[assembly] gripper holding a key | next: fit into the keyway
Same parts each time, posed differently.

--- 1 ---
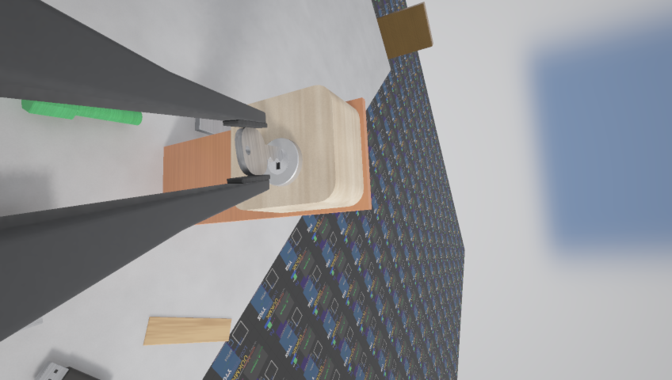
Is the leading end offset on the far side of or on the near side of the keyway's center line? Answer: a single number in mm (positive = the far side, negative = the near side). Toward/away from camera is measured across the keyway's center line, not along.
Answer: -1.9
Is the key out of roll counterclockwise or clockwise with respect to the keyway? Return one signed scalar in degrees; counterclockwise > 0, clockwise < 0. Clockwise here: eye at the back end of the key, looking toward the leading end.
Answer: 2
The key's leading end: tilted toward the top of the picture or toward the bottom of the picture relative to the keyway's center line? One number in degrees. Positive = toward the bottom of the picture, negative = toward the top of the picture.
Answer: -5
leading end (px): (281, 155)
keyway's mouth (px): (278, 161)
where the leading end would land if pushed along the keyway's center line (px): (282, 155)

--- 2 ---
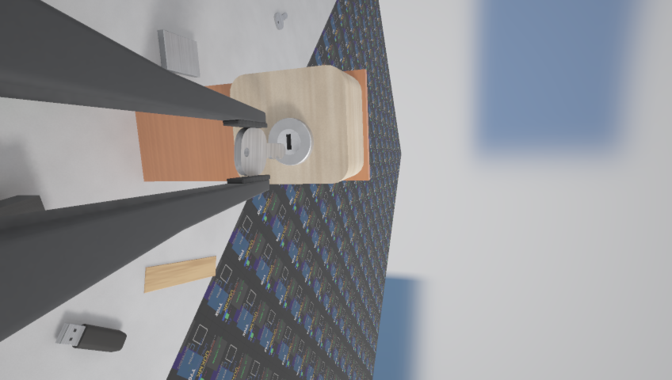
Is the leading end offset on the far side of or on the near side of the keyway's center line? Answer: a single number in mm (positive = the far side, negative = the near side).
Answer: -0.4
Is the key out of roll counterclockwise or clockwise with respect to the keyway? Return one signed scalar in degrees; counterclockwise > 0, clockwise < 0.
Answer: -6
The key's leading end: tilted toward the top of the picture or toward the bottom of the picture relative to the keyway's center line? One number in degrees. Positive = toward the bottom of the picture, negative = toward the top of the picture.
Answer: 2
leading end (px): (283, 151)
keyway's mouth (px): (288, 141)
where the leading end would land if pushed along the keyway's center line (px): (290, 150)

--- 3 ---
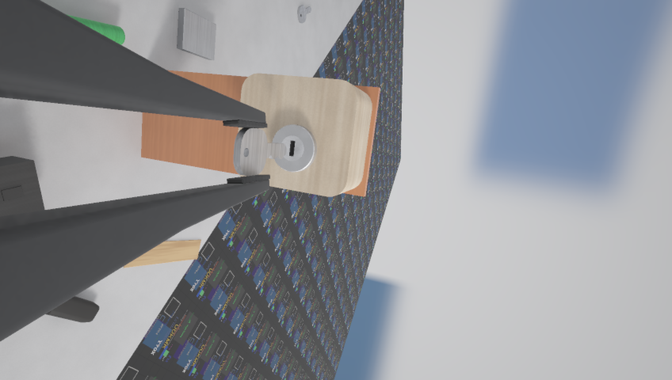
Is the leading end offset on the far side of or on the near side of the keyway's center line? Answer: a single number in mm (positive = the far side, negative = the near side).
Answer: 0.5
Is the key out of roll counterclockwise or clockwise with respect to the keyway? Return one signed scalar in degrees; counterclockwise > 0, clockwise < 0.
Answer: 0
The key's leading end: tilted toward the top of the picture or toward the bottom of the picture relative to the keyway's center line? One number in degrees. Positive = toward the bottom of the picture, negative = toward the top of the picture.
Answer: 0
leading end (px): (284, 151)
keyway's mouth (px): (292, 148)
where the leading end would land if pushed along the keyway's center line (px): (291, 150)

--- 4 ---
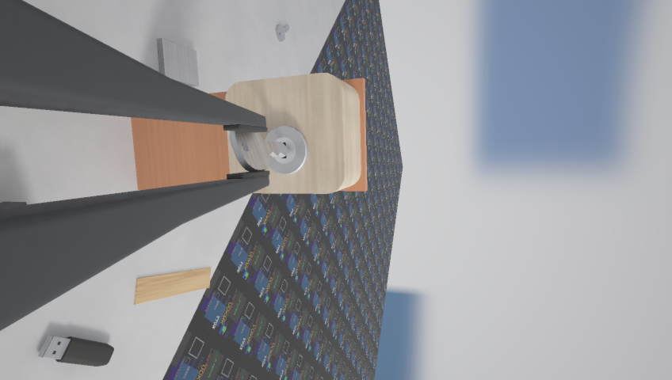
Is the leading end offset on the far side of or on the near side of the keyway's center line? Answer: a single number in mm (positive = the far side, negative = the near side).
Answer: -2.0
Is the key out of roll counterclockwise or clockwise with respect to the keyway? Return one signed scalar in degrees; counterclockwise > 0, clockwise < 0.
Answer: 22
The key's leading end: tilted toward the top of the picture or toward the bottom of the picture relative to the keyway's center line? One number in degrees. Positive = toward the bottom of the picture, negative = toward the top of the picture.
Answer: 1
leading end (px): (285, 149)
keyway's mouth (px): (283, 150)
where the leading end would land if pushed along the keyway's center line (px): (287, 149)

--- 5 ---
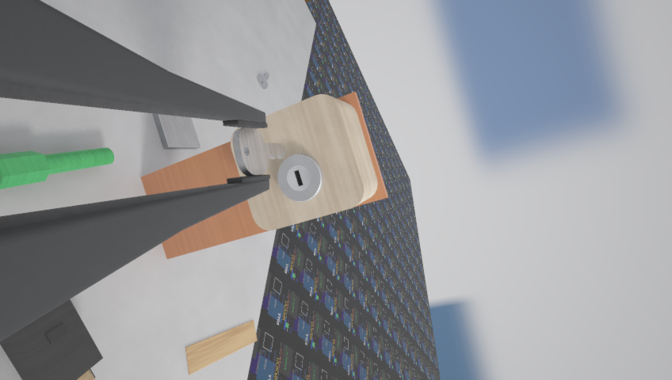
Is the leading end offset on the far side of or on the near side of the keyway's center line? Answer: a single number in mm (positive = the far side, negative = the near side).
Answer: 4.7
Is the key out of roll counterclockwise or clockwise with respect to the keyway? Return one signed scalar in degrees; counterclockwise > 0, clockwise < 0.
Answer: -7
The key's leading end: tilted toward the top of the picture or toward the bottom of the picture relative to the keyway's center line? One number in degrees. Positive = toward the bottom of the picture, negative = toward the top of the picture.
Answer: 0
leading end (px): (283, 151)
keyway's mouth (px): (298, 178)
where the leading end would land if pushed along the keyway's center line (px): (287, 151)

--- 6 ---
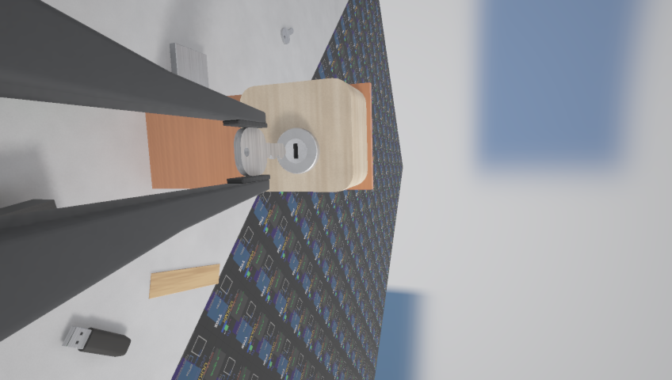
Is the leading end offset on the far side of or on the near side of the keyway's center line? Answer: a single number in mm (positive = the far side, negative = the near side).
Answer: 0.0
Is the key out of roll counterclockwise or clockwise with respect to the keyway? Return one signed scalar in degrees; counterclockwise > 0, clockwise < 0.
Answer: 0
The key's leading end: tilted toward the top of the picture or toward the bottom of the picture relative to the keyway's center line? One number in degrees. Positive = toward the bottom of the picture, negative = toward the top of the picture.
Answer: 0
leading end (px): (283, 151)
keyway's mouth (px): (295, 151)
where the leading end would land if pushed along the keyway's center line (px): (295, 151)

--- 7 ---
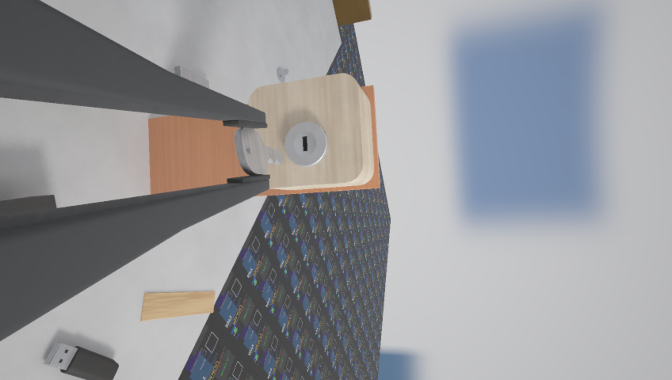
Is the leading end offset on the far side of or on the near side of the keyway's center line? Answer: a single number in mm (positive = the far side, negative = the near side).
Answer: 2.8
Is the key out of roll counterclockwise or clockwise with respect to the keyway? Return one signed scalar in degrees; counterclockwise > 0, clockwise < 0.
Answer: 9
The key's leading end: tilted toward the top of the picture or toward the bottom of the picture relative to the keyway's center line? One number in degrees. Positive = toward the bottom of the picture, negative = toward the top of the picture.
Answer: -1
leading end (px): (281, 158)
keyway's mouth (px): (305, 143)
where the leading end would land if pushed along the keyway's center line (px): (294, 162)

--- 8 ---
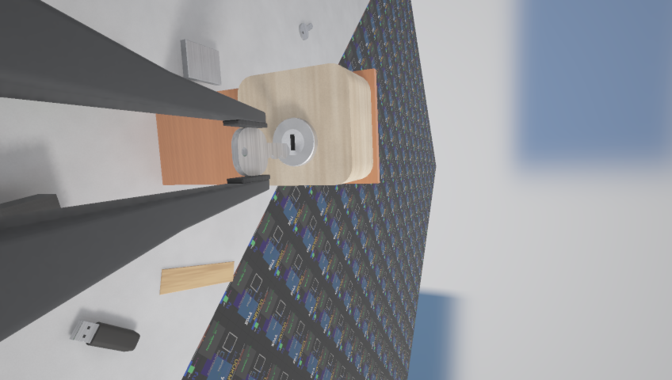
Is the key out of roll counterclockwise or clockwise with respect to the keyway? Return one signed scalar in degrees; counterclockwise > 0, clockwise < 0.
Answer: 0
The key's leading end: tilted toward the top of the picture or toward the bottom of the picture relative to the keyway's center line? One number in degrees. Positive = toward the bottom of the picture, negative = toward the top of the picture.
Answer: 0
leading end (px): (288, 151)
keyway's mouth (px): (292, 142)
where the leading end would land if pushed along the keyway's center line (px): (292, 150)
